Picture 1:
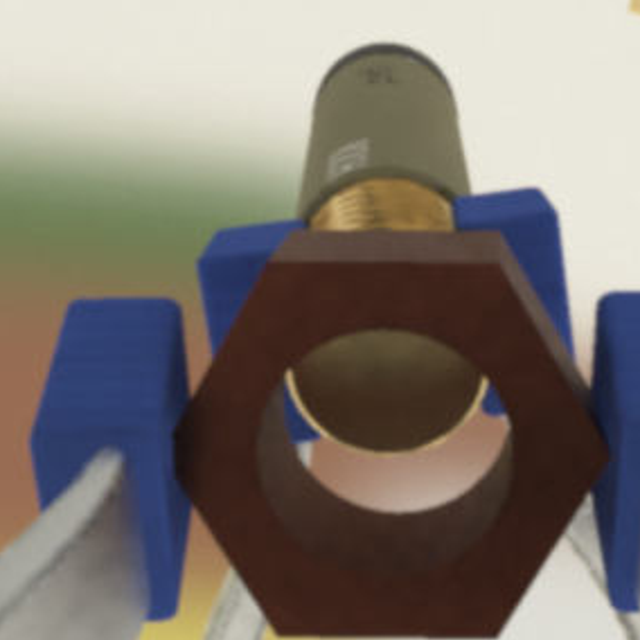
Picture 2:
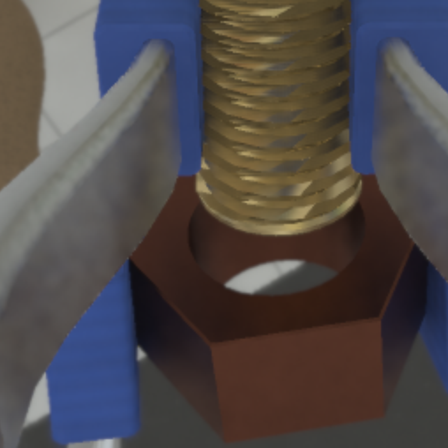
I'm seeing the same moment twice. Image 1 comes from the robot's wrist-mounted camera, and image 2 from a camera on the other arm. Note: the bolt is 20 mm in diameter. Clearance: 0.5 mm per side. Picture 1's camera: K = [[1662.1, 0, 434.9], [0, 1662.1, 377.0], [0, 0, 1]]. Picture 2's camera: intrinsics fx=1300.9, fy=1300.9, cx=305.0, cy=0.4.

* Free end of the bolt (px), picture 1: [387, 364]
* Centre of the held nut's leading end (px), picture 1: [397, 403]
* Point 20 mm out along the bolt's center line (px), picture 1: [388, 452]
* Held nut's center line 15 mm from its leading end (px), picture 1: [386, 448]
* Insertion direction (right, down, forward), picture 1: [-0.03, -0.37, 0.93]
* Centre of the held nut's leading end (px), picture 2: [276, 226]
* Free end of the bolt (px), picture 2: [279, 188]
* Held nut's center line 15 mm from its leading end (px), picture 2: [284, 312]
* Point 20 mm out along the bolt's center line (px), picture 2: [283, 320]
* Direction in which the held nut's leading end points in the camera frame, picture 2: [-0.06, -0.81, -0.58]
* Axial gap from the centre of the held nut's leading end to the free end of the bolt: 3.6 mm
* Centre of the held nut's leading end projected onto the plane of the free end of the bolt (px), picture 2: [275, 201]
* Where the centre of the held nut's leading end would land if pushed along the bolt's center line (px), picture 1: [396, 388]
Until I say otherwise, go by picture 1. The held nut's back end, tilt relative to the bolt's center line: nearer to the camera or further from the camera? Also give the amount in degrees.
Nearer, 7.9°
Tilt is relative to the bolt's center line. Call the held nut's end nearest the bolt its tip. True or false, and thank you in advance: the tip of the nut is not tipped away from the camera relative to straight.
False
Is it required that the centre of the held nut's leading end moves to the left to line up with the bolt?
Yes
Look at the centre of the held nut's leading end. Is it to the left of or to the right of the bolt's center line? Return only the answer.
Right
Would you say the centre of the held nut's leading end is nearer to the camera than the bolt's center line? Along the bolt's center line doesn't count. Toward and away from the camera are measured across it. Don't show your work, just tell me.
No
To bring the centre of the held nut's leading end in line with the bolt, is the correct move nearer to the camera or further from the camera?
Nearer
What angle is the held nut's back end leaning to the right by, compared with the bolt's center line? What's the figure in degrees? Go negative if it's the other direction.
-3.8
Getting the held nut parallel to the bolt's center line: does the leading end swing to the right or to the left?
Left
